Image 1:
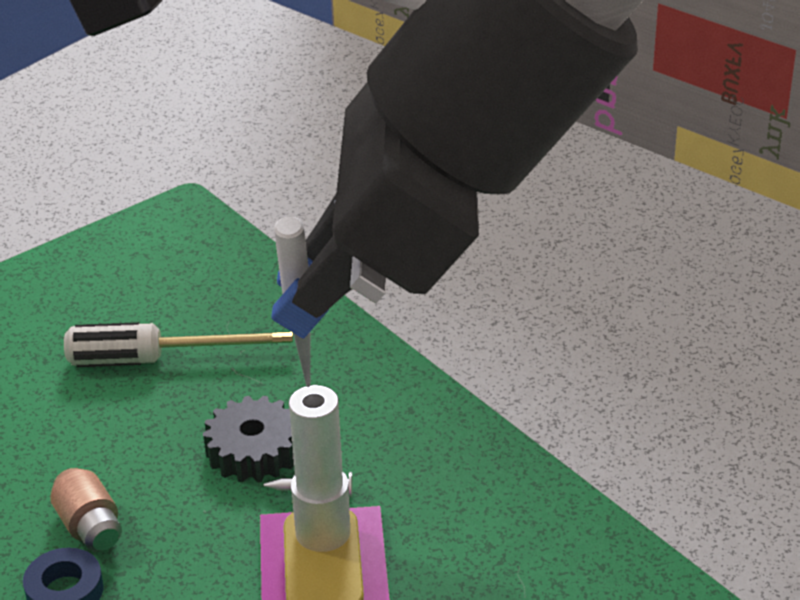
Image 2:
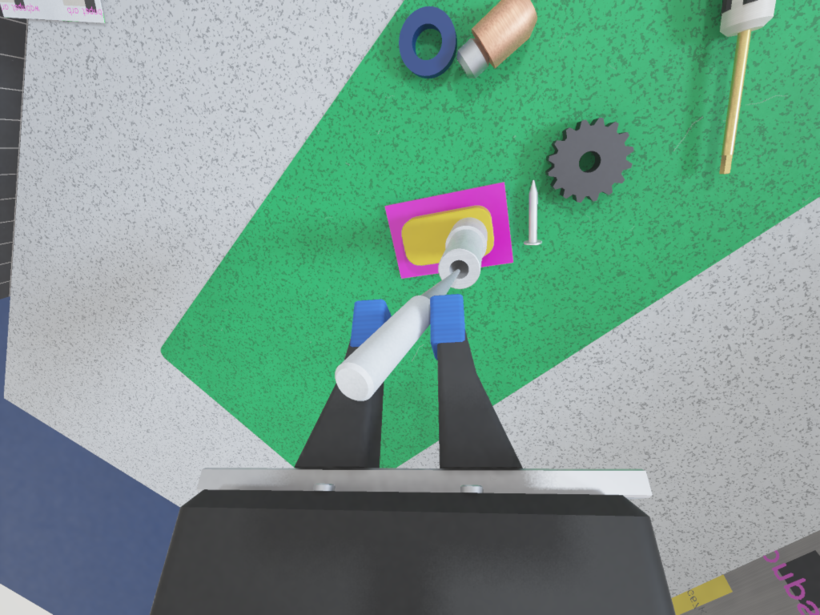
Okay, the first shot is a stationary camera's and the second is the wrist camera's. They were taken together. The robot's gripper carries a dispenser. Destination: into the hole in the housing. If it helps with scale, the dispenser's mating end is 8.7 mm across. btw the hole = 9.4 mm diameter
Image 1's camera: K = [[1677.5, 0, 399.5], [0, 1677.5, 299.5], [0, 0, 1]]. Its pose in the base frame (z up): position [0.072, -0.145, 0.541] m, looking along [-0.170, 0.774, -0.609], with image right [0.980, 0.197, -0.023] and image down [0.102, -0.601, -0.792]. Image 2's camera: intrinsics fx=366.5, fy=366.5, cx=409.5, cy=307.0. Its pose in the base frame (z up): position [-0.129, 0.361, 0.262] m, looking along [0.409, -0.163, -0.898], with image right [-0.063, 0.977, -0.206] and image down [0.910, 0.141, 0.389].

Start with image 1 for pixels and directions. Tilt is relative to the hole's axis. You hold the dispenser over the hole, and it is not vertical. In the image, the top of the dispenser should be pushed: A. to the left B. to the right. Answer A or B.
B
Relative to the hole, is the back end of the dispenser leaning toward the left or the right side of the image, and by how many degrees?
Toward the left side, 2 degrees
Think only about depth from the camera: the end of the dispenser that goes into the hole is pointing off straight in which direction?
Away from the camera
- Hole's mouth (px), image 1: (313, 400)
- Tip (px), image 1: (308, 385)
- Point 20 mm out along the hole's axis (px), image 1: (310, 363)
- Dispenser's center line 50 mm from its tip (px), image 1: (298, 304)
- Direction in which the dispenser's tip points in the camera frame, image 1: [0.04, 0.66, 0.75]
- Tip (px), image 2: (458, 271)
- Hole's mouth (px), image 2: (459, 269)
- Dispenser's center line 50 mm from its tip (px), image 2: (417, 314)
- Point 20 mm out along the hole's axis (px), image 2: (455, 283)
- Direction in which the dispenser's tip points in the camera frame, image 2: [0.39, -0.38, 0.84]
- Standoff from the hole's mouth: 8 mm
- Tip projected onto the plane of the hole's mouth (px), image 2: (459, 266)
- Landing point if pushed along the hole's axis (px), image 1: (309, 400)
